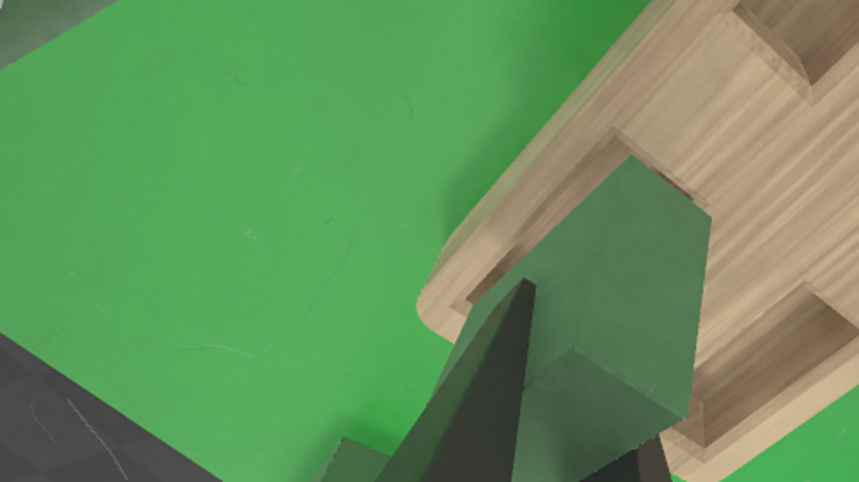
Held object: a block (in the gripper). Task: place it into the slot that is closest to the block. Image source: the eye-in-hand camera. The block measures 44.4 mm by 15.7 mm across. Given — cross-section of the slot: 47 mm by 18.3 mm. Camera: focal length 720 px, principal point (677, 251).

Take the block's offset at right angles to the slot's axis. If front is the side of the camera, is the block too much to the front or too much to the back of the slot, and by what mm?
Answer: Too much to the front, 9.3 mm.
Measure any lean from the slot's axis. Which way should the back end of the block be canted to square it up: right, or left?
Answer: It should be canted right.
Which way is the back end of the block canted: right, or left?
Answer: It's canted left.
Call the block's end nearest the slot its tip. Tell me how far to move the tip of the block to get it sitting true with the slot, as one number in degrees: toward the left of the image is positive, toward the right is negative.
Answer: 4.3°
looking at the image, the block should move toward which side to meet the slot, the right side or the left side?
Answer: the left side
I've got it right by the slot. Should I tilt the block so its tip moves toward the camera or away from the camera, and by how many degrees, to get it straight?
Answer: Tip away from the camera, 7.9°
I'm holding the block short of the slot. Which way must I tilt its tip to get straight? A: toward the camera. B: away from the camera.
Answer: B
